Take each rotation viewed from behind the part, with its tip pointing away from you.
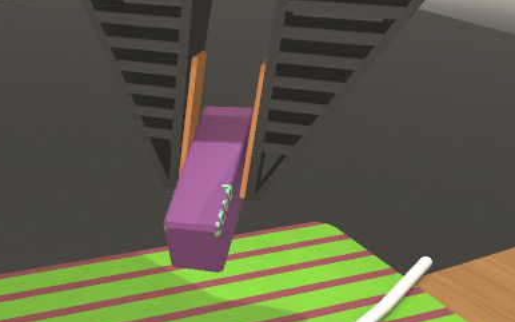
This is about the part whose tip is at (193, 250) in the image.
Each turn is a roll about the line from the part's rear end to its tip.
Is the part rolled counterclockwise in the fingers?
No
